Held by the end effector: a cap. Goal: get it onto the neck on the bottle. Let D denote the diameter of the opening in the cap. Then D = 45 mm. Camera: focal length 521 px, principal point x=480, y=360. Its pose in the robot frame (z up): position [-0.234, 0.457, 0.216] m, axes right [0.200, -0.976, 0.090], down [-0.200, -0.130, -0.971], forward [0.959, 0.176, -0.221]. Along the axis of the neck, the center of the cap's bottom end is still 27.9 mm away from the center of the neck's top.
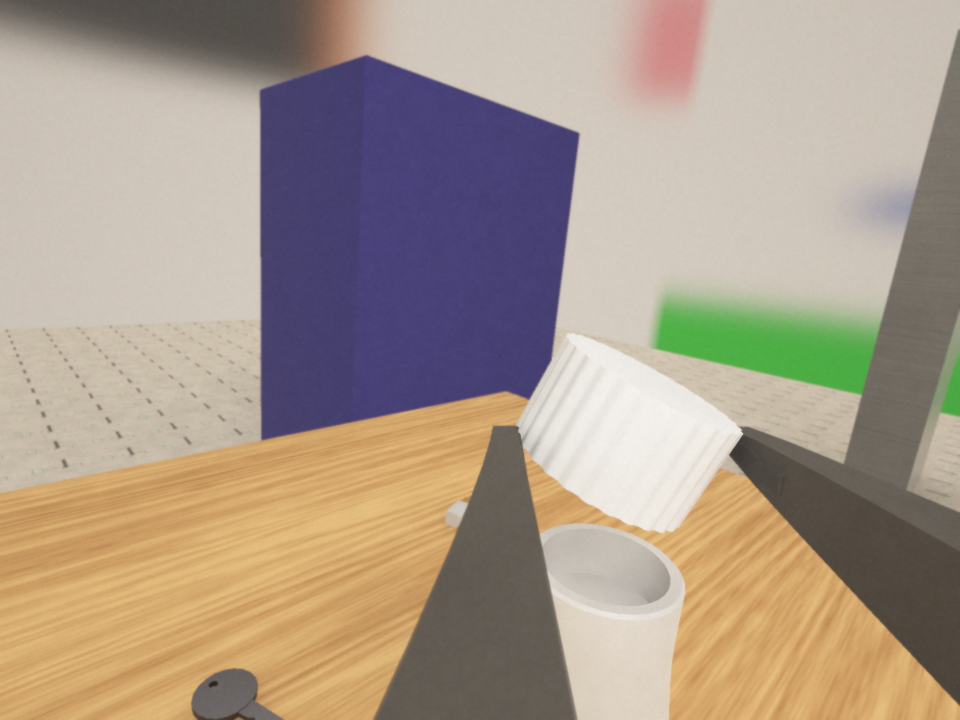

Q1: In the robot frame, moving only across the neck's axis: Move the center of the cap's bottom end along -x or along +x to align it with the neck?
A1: +x
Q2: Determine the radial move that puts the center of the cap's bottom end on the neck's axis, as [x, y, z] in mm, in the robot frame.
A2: [1.0, -6.2, 0.0]
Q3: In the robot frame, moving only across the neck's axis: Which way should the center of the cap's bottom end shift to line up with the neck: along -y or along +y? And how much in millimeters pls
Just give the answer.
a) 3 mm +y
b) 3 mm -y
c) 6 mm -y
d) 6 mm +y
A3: c
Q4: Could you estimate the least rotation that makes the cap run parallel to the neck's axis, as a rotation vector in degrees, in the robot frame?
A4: [-21, -1, 0]
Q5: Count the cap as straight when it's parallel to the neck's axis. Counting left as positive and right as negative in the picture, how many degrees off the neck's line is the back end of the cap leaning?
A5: -21.2°
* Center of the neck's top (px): x=604, y=562
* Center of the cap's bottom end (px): x=596, y=468
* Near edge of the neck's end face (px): x=598, y=609
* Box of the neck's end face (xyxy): [530, 523, 682, 614]
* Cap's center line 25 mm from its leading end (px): x=644, y=389
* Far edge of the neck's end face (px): x=608, y=526
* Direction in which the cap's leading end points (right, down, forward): [-0.45, 0.86, 0.25]
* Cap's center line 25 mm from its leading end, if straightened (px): x=609, y=378
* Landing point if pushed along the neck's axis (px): x=582, y=560
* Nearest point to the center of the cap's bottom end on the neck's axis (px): x=619, y=470
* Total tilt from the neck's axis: 21.5°
